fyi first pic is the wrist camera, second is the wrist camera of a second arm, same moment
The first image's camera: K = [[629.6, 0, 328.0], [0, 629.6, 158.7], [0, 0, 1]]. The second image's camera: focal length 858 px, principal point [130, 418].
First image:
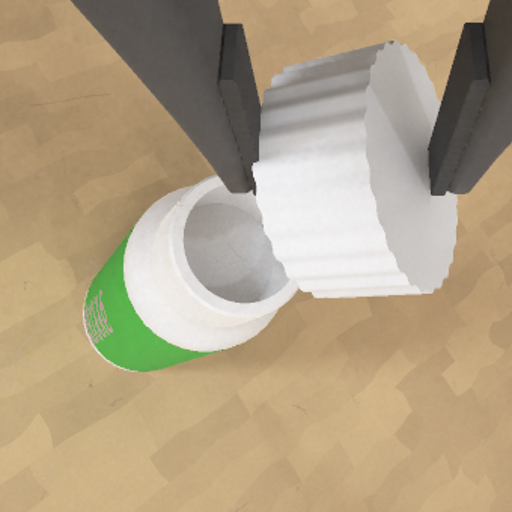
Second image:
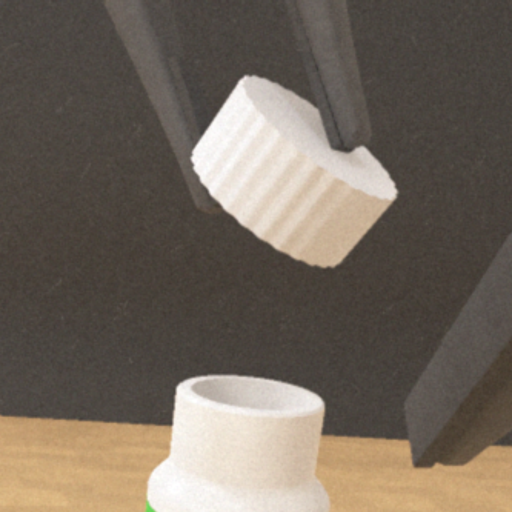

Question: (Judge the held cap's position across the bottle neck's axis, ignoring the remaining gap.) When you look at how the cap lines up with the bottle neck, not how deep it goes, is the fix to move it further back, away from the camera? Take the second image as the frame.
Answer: No
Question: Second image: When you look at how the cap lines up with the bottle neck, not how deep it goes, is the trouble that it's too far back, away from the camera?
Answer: Yes
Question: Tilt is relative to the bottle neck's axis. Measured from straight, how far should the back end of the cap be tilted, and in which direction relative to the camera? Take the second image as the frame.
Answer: 19°, away from the camera
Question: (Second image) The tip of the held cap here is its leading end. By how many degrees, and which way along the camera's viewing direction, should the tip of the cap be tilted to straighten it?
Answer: 19° toward the camera
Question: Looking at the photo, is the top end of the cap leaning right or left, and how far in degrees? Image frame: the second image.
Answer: Right, 30°
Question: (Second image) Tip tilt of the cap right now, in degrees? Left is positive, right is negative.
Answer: +30°
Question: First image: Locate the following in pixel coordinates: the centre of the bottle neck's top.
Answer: [243, 241]
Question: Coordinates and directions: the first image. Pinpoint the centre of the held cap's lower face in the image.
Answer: [319, 179]
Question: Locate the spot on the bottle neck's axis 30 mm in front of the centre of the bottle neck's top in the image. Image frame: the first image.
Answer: [297, 203]
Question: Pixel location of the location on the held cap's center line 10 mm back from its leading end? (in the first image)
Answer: [371, 171]
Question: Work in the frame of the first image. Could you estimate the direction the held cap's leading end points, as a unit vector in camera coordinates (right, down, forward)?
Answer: [-0.88, 0.14, 0.46]
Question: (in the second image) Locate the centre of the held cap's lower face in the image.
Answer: [268, 204]
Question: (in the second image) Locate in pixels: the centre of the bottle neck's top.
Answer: [250, 393]
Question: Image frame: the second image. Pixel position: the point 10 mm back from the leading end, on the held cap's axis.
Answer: [296, 168]
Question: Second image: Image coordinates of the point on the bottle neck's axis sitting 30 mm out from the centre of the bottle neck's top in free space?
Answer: [266, 264]
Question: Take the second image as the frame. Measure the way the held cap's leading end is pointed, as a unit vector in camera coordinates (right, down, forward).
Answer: [-0.51, 0.65, 0.56]
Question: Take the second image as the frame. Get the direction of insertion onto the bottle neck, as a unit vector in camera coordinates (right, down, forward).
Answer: [-0.08, 0.96, 0.28]
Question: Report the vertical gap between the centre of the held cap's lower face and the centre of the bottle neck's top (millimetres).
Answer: 43
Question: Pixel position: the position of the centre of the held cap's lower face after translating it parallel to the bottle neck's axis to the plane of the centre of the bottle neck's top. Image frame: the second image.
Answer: [245, 391]
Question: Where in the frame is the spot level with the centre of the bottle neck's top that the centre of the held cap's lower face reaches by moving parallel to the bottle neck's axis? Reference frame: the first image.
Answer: [237, 239]
